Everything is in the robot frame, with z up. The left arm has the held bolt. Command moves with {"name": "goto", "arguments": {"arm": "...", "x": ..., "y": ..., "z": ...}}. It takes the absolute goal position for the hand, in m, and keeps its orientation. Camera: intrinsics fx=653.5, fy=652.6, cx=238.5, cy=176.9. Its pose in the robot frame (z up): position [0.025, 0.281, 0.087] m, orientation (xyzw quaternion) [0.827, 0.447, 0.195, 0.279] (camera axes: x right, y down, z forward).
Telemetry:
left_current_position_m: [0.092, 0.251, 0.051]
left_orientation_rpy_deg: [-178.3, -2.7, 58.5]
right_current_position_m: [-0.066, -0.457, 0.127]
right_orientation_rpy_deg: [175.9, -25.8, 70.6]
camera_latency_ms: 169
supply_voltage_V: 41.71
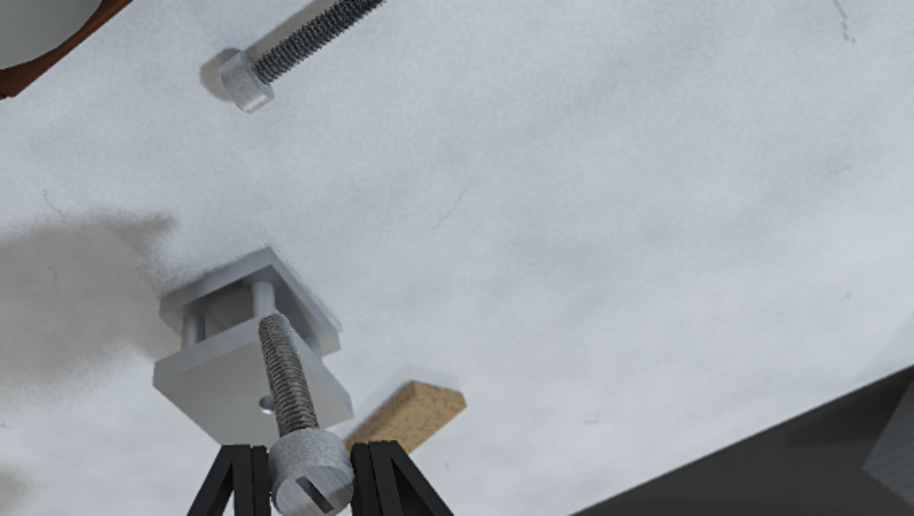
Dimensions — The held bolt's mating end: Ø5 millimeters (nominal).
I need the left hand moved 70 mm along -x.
{"name": "goto", "arguments": {"arm": "left", "x": 0.022, "y": 0.251, "z": 0.051}}
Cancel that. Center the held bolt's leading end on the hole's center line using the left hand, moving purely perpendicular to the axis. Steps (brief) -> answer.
Now at [0.092, 0.251, 0.051]
Move by [0.034, -0.019, 0.003]
x: 0.092 + 0.034 = 0.126
y: 0.251 - 0.019 = 0.232
z: 0.051 + 0.003 = 0.054
Answer: {"name": "goto", "arguments": {"arm": "left", "x": 0.126, "y": 0.232, "z": 0.054}}
